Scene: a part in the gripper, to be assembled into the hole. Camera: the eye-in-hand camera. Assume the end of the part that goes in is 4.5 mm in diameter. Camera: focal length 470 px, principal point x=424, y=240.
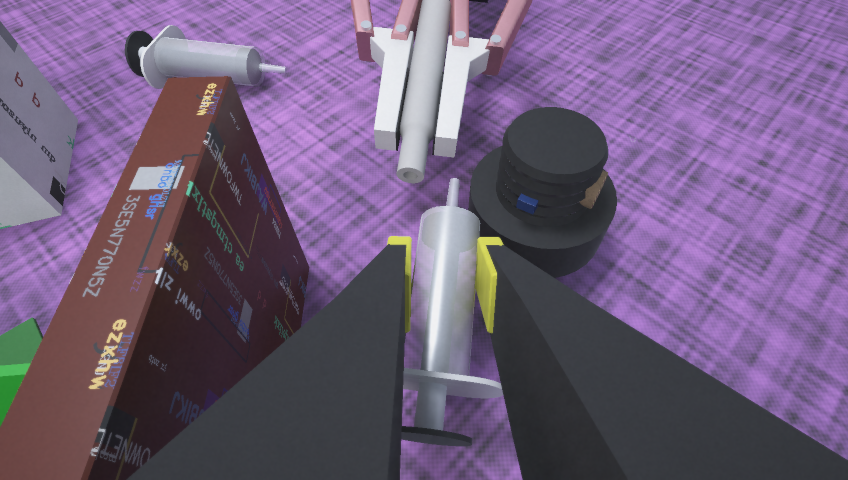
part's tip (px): x=454, y=180
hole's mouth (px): x=410, y=175
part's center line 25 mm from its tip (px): x=448, y=239
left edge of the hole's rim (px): x=403, y=174
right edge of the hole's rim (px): x=417, y=176
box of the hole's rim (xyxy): [403, 171, 417, 179]
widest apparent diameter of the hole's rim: 14 px
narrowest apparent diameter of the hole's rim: 8 px
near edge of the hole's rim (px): x=410, y=171
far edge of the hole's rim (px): x=410, y=179
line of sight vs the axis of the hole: 57.0 degrees
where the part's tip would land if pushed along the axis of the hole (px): x=455, y=177
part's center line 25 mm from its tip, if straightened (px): x=448, y=240
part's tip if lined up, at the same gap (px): x=409, y=178
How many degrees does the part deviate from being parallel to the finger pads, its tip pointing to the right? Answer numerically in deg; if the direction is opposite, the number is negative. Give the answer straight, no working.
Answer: 6.9
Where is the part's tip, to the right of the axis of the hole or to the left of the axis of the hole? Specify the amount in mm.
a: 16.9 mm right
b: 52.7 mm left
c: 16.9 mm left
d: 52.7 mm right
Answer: a
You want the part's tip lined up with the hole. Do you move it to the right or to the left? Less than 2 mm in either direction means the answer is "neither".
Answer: left
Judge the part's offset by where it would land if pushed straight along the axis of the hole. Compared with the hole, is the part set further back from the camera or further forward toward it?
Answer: Further forward
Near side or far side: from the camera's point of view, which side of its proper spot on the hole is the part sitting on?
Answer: Near side
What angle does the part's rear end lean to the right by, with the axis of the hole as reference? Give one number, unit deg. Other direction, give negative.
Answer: -0.2
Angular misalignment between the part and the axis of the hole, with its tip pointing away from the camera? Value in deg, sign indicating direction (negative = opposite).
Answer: 2.6
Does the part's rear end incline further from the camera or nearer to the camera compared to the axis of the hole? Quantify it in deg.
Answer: 2.6 degrees nearer
